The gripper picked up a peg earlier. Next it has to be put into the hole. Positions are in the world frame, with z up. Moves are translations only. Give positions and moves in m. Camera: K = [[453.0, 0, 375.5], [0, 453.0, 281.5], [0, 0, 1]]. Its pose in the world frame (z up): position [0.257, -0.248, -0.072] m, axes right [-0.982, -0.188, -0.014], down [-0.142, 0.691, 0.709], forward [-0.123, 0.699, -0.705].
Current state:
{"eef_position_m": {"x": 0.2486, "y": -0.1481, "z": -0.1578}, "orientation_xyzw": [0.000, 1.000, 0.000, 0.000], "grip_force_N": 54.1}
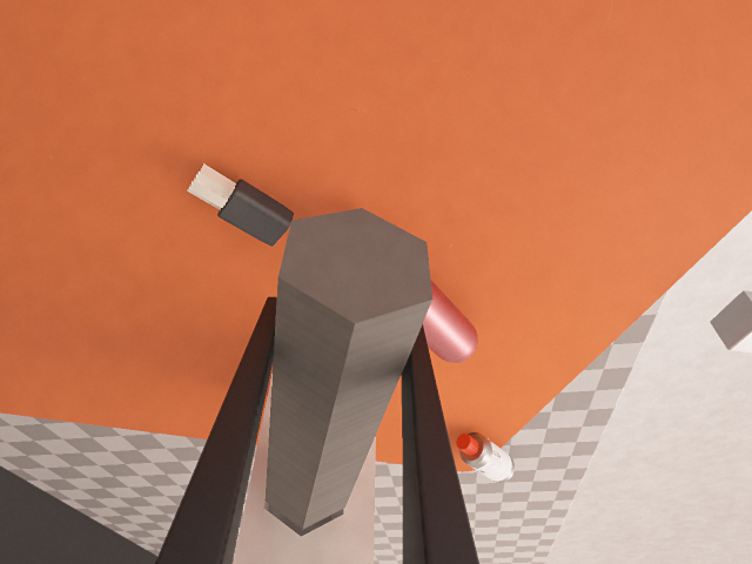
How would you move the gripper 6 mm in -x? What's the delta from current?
{"x": -0.0060, "y": 0.0000, "z": 0.0000}
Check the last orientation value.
[0.000, 1.000, 0.000, 0.000]
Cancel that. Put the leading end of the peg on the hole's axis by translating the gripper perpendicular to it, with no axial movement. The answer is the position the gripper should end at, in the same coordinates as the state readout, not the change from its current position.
{"x": 0.2486, "y": -0.1481, "z": -0.1579}
